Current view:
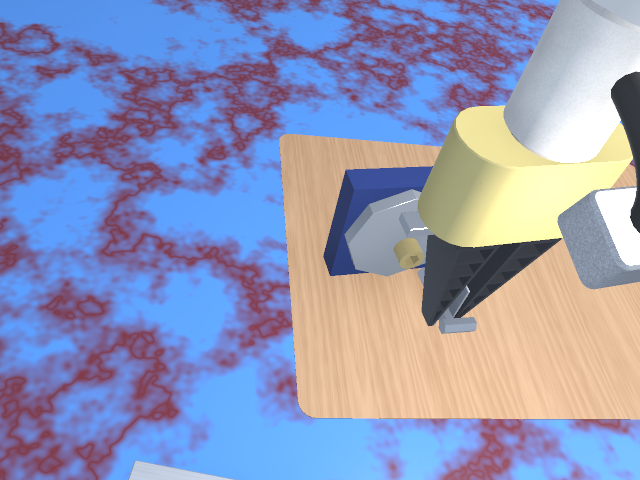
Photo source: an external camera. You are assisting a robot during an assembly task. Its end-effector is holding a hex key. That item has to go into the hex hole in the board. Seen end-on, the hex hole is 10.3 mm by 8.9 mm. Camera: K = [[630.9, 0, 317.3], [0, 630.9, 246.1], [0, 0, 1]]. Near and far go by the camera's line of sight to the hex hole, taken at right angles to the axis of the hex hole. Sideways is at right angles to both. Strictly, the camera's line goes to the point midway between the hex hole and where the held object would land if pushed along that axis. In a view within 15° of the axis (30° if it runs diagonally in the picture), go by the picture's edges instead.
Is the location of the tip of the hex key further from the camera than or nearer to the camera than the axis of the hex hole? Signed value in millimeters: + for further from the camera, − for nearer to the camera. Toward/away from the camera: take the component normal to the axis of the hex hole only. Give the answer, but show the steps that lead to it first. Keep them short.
Tip at (423, 271), hex hole at (412, 260)
Gap along the axis ≈ 11.9 mm
Pushed straight in, it lands at (417, 257)
Its miss has a component of 0.1 px nearer to the camera
Scale that way ≈ 0.87 px/mm
Offset = 0.1 / 0.87 = 0.1 mm
Final answer: -0.1
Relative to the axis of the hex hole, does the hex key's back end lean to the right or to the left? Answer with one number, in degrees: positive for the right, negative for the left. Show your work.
Tip at (423, 271)
50 mm back along its center line: (451, 330)
If it were straight, that would be at (453, 333)
The difference has a component of 0.5 px to the left
At about 1.67 px/mm, that's 0.5 / 1.67 = 0.3 mm
Its back end leans asin(0.3 / 50) = 0° that way
Final answer: 0
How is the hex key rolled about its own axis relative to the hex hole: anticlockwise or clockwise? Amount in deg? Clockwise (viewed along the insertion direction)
Hard to tell from this view: probably between 10° clockwise and 19° anticlockwise. I'd look again from closer, or from another side.
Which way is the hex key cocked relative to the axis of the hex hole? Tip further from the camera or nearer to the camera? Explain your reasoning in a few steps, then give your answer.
If it were straight, the hex key would be seen about 56° from end-on
It's seen about 52° from end-on
Its back end leans 56 - 52 = 4° nearer to the camera, so its tip points further from the camera
Final answer: further
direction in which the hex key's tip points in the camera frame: [-0.22, -0.69, 0.69]
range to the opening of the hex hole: 42.8 cm
